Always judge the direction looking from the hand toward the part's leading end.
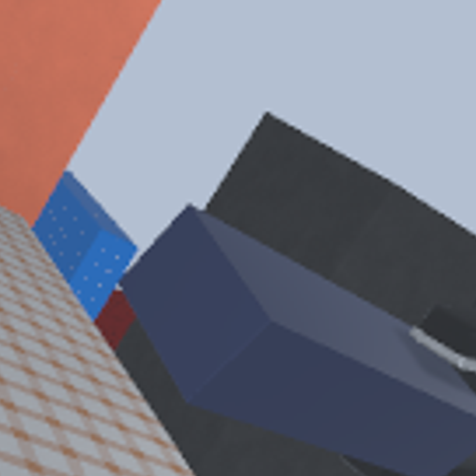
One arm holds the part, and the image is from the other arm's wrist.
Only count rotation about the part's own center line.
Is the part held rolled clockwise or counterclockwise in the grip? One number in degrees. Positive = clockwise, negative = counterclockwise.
-15
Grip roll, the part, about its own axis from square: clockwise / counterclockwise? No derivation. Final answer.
counterclockwise
